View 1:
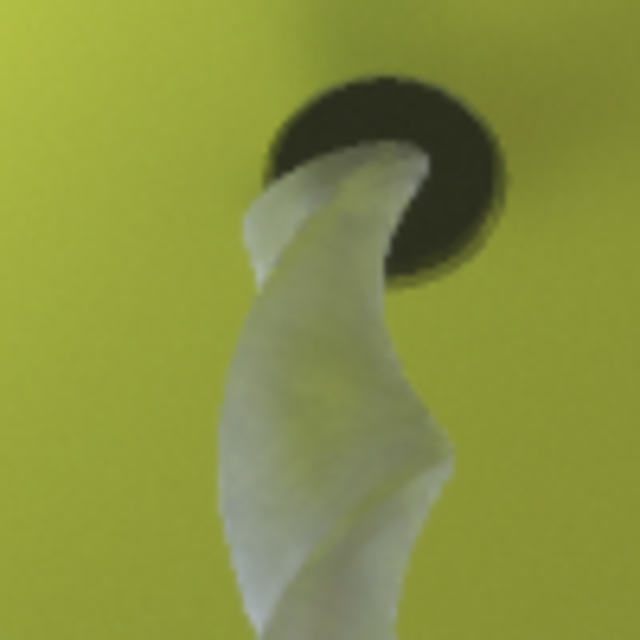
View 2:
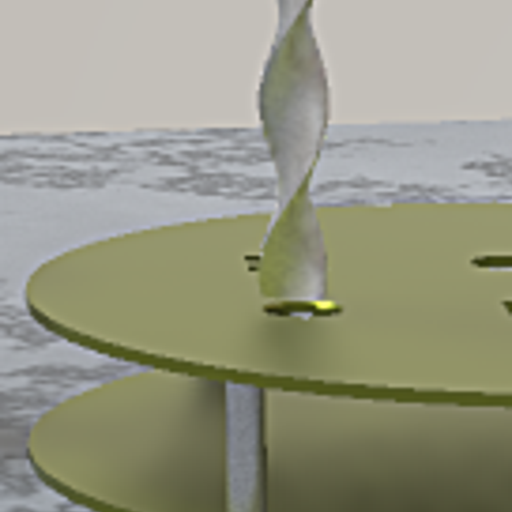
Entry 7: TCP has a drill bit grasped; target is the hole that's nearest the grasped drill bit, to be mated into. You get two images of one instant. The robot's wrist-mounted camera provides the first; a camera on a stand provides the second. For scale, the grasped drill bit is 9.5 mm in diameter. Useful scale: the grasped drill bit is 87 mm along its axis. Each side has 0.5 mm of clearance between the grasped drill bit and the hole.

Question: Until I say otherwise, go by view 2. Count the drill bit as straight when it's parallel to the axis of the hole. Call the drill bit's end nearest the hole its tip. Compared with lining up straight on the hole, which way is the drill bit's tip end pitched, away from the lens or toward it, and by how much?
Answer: Away from the lens, 2°

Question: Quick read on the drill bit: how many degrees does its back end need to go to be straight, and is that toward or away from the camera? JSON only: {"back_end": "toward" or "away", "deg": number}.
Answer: {"back_end": "away", "deg": 2}

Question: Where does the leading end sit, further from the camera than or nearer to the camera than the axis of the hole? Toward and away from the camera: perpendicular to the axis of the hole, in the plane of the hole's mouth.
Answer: Further

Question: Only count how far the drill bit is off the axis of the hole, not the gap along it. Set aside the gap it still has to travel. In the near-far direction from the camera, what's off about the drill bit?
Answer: It's too far from the camera.
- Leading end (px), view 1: (334, 196)
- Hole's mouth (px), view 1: (384, 185)
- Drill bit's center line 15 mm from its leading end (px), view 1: (335, 377)
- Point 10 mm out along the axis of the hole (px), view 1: (382, 297)
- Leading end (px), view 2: (292, 296)
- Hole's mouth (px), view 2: (303, 309)
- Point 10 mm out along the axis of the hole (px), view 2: (303, 237)
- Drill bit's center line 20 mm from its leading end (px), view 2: (293, 153)
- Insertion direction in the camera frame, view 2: [-0.05, 0.97, 0.23]
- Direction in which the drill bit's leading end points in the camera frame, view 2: [-0.06, 0.96, 0.26]
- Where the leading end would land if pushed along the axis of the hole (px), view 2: (292, 306)
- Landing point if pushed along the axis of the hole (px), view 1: (335, 182)
